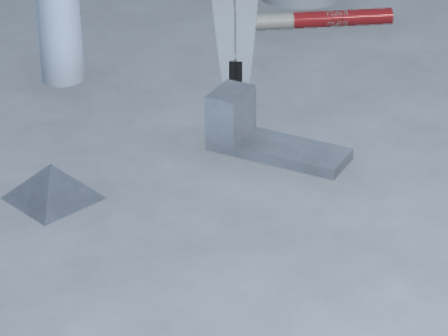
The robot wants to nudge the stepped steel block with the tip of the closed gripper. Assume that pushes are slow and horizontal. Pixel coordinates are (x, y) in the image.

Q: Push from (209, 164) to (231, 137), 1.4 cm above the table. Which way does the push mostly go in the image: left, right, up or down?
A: up

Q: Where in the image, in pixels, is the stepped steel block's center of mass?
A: (255, 131)

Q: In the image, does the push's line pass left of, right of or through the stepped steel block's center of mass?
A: Left of it

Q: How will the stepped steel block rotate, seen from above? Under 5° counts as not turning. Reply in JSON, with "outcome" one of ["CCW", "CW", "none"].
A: {"outcome": "CW"}
